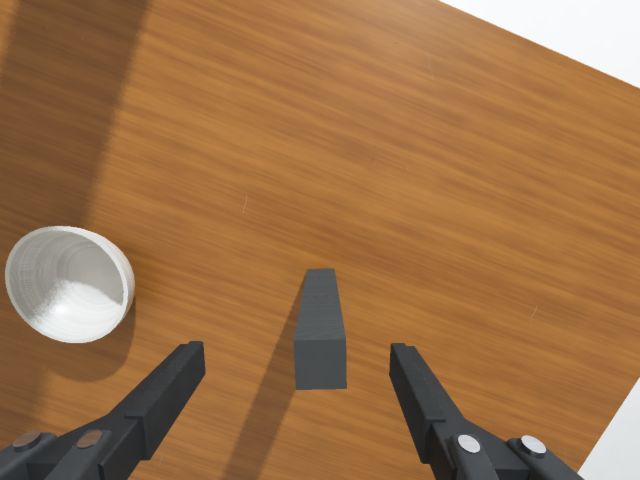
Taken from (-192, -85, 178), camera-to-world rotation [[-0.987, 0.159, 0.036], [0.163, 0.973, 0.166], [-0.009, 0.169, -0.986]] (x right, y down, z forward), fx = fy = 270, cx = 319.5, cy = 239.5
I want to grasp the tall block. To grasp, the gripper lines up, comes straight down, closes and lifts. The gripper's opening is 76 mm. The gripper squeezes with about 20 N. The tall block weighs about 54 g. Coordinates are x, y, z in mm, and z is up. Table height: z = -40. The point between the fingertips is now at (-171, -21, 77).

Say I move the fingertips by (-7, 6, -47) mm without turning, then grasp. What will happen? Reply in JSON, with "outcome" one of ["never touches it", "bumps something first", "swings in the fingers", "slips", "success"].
{"outcome": "success"}

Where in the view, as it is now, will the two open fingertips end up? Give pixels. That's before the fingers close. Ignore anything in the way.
(253, 317) and (383, 318)
